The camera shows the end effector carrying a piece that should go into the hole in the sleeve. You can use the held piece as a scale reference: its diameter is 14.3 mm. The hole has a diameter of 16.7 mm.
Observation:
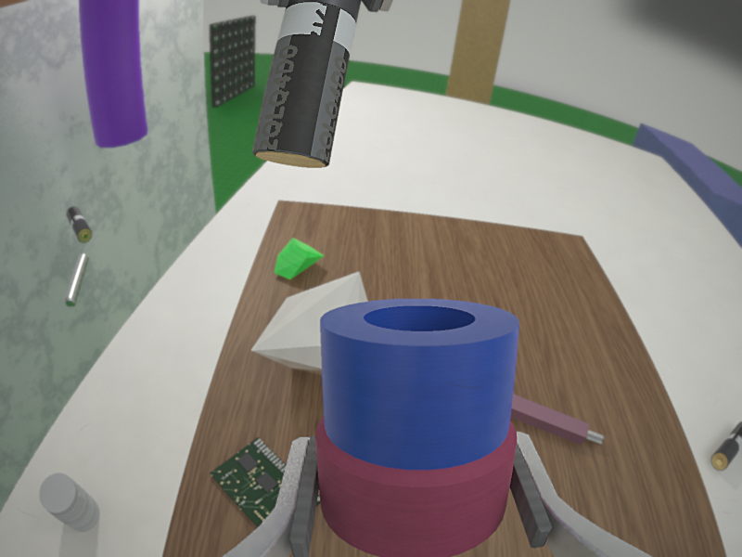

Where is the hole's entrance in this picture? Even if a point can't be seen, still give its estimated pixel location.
x=419, y=316
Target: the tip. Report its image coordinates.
x=290, y=160
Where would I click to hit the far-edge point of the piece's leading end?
x=295, y=167
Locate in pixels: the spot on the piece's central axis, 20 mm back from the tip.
x=310, y=61
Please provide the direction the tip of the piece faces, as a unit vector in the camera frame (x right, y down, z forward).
[-0.16, 0.98, 0.10]
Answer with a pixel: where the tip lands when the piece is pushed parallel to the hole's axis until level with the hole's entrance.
x=293, y=299
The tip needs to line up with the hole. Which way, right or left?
right
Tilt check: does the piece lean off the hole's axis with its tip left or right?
left
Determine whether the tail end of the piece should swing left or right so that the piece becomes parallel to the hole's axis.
left
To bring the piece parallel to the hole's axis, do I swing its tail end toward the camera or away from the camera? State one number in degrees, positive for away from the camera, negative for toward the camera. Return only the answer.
-2
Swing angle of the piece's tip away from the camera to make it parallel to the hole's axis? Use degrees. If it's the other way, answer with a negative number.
2
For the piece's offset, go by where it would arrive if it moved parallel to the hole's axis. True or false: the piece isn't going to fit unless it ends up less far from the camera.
True
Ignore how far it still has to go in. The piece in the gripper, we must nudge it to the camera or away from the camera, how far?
To the camera, 15.9 mm.
